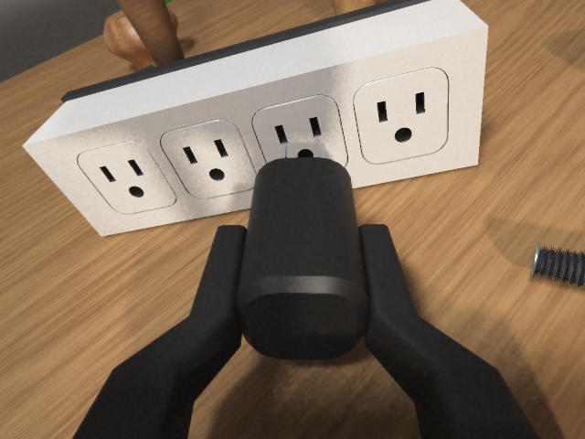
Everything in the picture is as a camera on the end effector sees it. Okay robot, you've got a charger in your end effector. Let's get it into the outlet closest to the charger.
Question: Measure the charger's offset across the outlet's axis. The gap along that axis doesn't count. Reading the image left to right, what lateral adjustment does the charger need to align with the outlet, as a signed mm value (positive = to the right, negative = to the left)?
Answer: -0.6 mm
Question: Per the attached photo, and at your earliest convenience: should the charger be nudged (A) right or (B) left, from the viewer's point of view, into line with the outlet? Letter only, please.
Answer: B
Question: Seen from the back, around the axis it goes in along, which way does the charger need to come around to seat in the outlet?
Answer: Counterclockwise
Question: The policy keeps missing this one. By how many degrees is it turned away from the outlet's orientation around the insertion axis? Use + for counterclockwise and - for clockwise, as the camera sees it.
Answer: -14°
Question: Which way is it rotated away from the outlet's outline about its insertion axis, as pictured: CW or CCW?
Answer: CW
